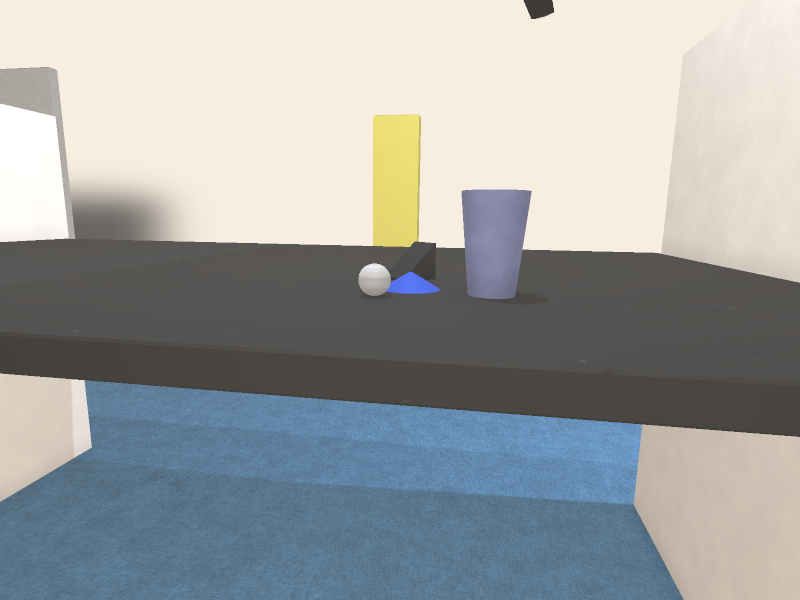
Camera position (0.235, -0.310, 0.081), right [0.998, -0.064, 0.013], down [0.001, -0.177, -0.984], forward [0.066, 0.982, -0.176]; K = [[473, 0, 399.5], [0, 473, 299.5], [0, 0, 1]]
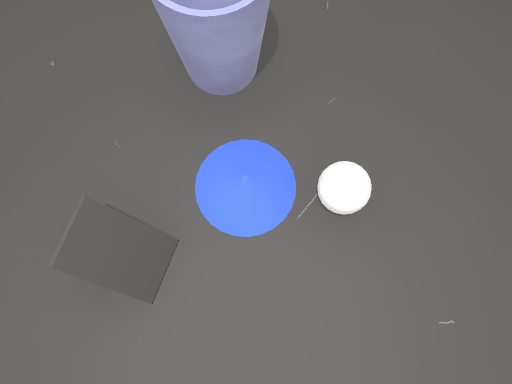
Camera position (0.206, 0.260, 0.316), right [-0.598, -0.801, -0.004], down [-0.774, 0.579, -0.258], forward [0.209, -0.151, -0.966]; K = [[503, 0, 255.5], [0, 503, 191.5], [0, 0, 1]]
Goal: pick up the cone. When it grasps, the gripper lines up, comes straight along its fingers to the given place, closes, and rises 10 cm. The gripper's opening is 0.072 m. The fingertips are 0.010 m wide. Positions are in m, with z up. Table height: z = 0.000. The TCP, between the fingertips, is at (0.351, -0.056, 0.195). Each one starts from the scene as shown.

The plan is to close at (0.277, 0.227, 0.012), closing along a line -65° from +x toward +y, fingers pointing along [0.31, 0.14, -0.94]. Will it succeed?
No

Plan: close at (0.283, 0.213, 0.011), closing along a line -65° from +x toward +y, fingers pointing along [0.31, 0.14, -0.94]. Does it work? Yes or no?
No
